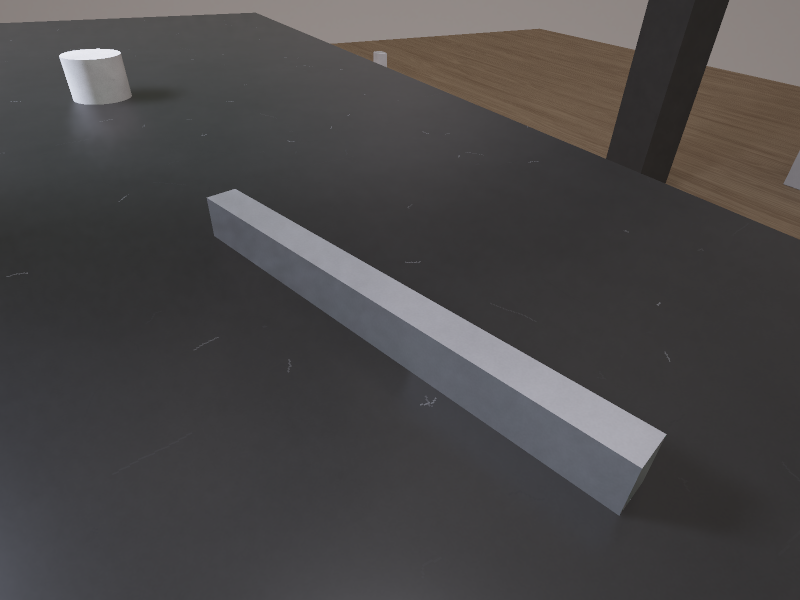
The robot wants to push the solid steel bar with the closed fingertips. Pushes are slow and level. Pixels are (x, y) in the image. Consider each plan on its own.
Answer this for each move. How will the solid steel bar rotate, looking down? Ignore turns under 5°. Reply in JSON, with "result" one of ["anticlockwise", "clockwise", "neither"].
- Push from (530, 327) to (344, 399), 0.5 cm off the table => {"result": "clockwise"}
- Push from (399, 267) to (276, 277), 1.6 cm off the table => {"result": "anticlockwise"}
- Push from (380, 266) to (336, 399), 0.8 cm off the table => {"result": "anticlockwise"}
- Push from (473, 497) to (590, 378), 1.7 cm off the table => {"result": "anticlockwise"}
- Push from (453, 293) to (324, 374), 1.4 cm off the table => {"result": "clockwise"}
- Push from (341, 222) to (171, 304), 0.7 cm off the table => {"result": "anticlockwise"}
